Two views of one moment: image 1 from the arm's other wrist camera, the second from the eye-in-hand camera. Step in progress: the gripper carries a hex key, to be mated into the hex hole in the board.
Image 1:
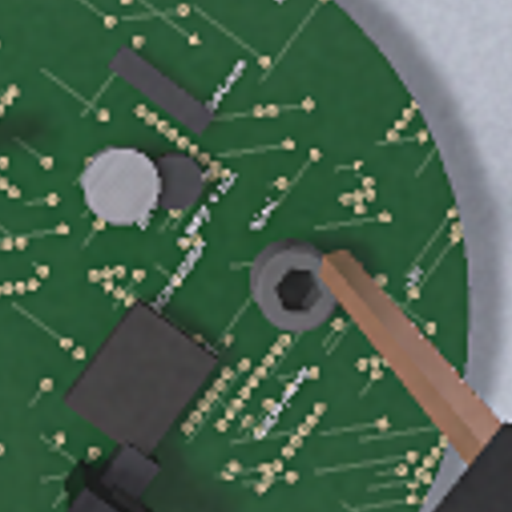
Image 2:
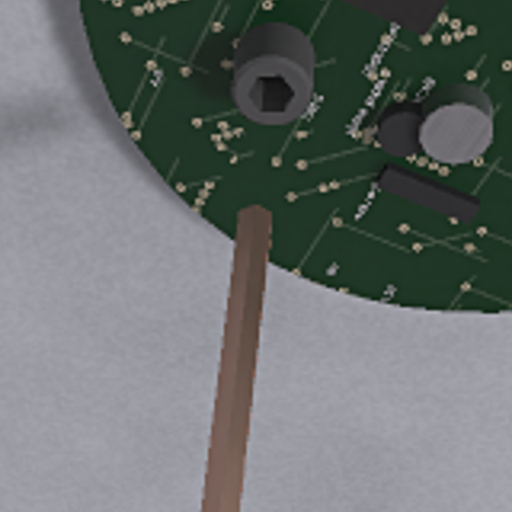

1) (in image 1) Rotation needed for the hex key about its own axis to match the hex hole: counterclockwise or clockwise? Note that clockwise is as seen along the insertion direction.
Clockwise

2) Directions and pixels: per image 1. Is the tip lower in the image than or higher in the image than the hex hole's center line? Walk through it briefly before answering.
Tip at (338, 269), hex hole at (298, 290)
Gap along the axis ≈ 11.3 mm
Pushed straight in, it lands at (315, 244)
Its miss has a component of 46.6 px up in the image
Scale that way ≈ 11.44 px/mm
Offset = 46.6 / 11.44 = 4.1 mm
=> Higher

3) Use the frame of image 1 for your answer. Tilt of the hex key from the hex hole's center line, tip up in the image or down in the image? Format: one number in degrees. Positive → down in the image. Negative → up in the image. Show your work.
Tip at (338, 269)
30 mm back along its center line: (421, 367)
If it were straight, that would be at (419, 358)
The difference has a component of 9.1 px down in the image
At about 15.28 px/mm, that's 9.1 / 15.28 = 0.6 mm
Its back end leans asin(0.6 / 30) = 1° that way, so its tip points up in the image
=> -1

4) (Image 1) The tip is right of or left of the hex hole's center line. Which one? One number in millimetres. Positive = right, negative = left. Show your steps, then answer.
Tip at (338, 269), hex hole at (298, 290)
Gap along the axis ≈ 11.3 mm
Pushed straight in, it lands at (315, 244)
Its miss has a component of 17.1 px right
Scale that way ≈ 11.29 px/mm
Offset = 17.1 / 11.29 = 1.5 mm
=> 1.5
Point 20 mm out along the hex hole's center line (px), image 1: (339, 344)
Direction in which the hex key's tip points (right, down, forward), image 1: [-0.10, 0.00, 1.00]
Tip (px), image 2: (255, 218)
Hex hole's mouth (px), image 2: (271, 94)
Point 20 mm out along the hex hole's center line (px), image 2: (255, 249)
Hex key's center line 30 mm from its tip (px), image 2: (225, 473)
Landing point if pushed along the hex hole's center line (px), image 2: (264, 134)

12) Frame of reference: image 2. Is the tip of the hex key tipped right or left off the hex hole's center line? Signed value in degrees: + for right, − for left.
1
